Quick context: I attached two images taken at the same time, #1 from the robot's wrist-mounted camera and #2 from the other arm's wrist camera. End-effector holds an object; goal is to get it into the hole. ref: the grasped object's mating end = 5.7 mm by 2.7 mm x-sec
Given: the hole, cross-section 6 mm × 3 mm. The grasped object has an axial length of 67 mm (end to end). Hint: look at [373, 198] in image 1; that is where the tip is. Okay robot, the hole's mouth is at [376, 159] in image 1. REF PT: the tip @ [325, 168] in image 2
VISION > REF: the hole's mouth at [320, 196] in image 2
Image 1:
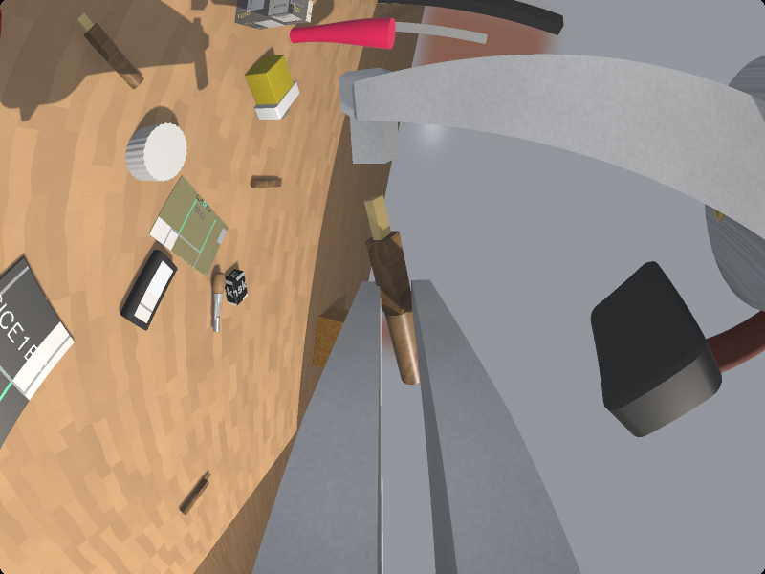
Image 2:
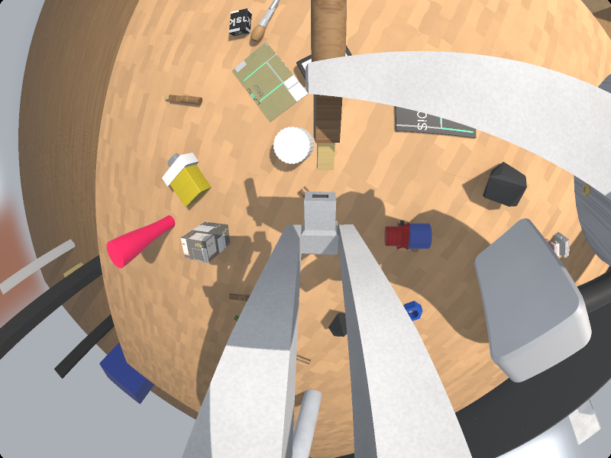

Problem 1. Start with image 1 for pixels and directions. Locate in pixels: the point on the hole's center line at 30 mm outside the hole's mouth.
[381, 258]
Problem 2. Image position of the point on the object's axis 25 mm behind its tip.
[391, 277]
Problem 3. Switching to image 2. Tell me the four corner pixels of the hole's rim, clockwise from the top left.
[312, 194], [328, 194], [328, 197], [312, 197]
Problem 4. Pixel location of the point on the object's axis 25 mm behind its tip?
[327, 99]
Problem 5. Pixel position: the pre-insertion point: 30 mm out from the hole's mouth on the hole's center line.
[320, 114]
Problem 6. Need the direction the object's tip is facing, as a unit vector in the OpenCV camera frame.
[0.01, 0.74, 0.68]
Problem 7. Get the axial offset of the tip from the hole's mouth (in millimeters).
10.5
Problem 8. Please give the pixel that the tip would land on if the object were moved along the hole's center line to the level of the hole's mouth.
[324, 195]
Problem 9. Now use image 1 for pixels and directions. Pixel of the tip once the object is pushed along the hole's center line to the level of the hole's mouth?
[371, 160]
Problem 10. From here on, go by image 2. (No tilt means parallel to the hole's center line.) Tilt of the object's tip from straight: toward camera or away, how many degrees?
Away, 11°
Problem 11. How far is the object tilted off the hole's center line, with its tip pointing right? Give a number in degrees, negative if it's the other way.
-1
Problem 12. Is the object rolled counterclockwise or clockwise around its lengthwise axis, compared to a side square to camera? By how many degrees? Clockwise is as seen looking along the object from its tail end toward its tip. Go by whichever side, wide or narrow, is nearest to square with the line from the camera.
Unclear from this view: somewhere between 15 deg clockwise and 15 deg counterclockwise. A closer look or another angle would help.
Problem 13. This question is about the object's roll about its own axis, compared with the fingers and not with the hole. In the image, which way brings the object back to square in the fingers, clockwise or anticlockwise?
clockwise
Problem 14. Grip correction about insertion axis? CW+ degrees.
+30°
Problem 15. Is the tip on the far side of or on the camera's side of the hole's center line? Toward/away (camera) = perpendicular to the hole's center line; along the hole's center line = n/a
Far side
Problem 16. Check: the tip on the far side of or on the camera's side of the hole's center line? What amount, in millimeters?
0.7 mm to the far side
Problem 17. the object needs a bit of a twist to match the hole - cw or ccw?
cw
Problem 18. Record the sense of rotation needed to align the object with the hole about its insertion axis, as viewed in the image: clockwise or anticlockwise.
clockwise
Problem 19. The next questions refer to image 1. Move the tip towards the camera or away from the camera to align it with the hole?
Away
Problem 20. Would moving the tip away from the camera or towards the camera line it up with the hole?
Away
